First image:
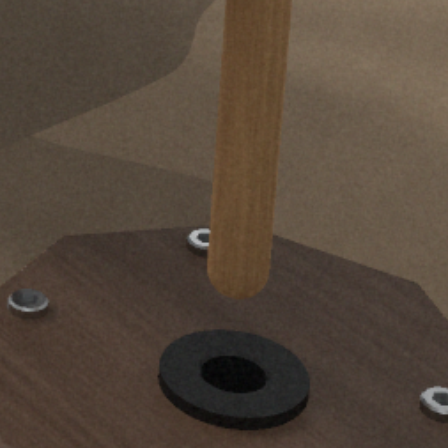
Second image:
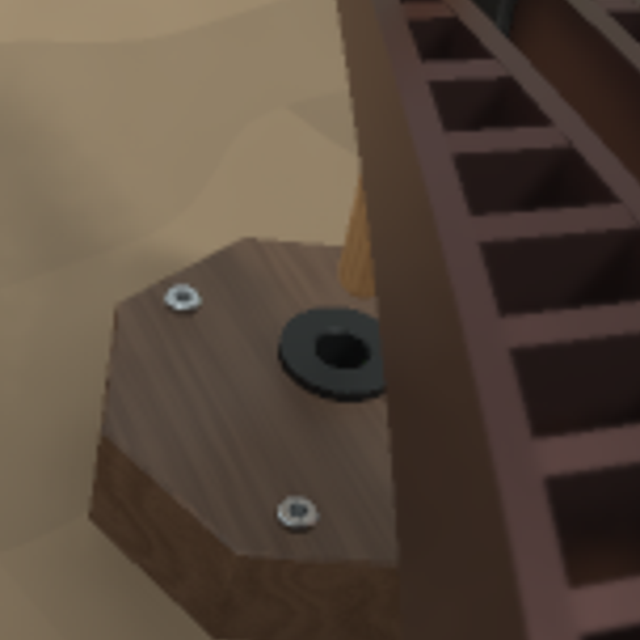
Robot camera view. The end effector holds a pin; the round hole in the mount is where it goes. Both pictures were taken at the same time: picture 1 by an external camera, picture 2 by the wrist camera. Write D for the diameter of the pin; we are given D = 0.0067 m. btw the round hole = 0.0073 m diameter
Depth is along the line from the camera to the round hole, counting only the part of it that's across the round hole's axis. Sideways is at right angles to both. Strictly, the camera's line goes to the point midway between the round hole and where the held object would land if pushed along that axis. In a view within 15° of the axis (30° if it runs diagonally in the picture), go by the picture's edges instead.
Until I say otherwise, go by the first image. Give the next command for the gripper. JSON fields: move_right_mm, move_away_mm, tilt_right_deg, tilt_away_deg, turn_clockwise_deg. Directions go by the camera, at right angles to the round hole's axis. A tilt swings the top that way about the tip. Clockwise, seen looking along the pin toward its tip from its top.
{"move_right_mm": 0.5, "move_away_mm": -0.4, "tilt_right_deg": 1, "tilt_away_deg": 0, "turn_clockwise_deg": 0}
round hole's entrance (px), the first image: (233,371)
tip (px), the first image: (236,293)
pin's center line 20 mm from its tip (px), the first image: (248,133)
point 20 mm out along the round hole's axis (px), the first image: (247,217)
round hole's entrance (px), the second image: (342,348)
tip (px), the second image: (359,292)
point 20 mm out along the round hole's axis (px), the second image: (371,224)
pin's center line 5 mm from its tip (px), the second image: (367,260)
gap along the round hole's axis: 10 mm
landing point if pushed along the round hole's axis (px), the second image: (345,351)
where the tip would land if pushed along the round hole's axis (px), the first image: (229,368)
